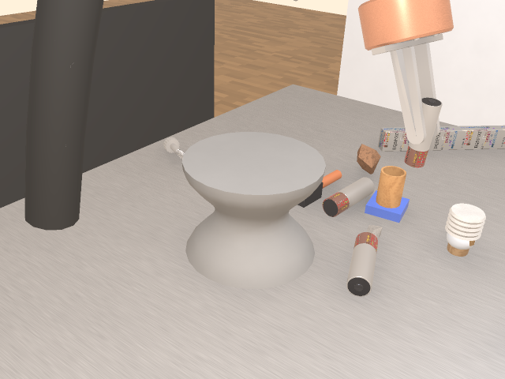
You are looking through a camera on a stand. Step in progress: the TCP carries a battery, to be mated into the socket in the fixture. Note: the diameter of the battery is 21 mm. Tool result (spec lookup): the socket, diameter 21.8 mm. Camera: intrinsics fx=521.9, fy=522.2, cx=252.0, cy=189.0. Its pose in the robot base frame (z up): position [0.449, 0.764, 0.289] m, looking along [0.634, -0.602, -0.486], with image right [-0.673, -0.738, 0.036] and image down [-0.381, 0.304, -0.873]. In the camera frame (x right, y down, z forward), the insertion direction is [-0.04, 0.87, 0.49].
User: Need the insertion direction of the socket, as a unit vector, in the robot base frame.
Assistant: [0.00, 0.00, -1.00]

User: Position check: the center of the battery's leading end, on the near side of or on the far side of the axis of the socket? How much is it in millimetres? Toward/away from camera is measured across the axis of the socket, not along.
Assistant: Unclear from this view: somewhere between 14.0 mm to the far side and 25.0 mm to the far side. A closer look or another angle would help.

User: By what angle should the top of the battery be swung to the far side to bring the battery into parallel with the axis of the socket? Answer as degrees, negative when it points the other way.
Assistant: +4

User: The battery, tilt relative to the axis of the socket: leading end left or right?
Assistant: left

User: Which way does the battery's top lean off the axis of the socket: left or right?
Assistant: right

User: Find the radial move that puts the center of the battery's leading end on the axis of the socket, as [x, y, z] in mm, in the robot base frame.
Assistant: [7.4, 25.1, 0.0]

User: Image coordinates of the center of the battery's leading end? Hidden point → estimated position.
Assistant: [414, 162]

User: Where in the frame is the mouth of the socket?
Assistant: [393, 171]

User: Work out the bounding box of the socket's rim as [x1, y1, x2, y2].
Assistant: [383, 166, 404, 176]

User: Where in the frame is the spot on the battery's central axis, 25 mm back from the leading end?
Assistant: [420, 141]

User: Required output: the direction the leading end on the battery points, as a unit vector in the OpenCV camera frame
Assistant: [-0.07, 0.82, 0.56]

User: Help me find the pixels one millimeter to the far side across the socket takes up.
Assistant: 0.4

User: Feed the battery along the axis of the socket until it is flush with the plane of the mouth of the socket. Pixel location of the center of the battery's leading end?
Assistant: [413, 167]
